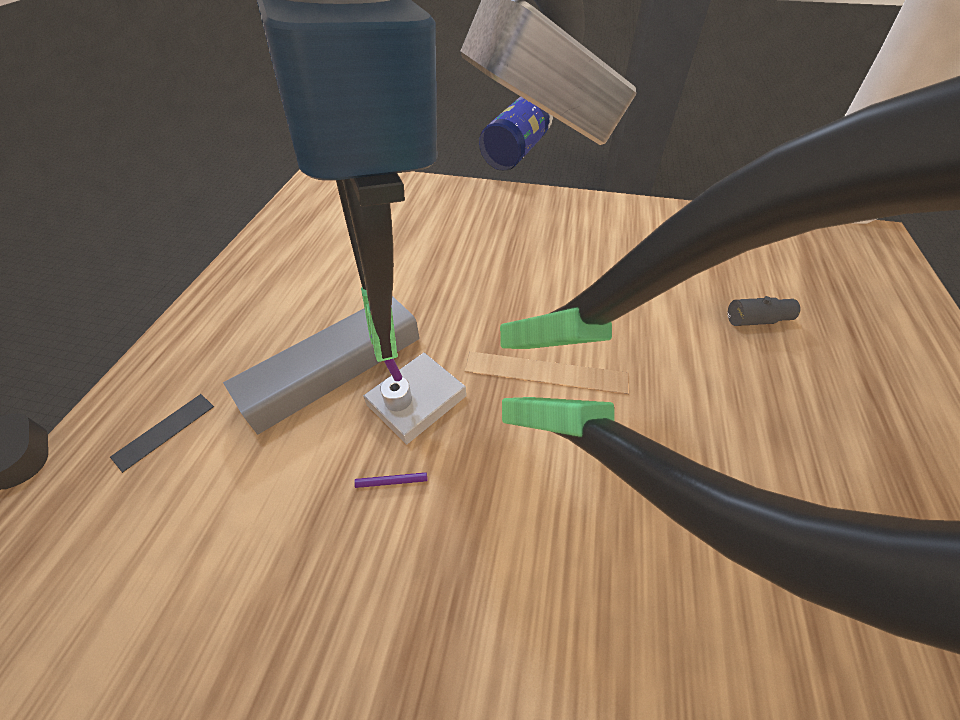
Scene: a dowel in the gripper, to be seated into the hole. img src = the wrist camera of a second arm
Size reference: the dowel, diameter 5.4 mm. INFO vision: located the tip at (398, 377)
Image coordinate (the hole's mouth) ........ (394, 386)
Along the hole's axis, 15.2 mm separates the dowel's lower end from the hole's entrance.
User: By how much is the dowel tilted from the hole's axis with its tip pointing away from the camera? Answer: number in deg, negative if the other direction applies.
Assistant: +3
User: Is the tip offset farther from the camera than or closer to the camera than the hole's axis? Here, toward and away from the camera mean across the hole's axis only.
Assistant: Closer
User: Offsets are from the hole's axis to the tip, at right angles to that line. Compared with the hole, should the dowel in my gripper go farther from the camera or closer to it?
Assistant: It should go farther from the camera.
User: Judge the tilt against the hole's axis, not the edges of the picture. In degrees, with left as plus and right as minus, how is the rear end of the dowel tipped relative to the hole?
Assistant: +8°
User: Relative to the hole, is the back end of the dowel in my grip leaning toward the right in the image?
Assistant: No
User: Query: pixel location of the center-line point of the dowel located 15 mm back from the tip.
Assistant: (390, 364)
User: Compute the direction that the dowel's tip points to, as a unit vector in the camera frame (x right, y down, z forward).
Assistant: [0.12, 0.56, 0.82]
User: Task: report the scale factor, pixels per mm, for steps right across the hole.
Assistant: 1.6
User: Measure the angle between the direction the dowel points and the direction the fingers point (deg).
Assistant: 13°
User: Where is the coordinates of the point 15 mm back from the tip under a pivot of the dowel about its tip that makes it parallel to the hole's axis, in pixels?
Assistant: (394, 362)
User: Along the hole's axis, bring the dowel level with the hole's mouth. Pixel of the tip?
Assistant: (401, 392)
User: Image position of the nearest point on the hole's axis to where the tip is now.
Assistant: (390, 372)
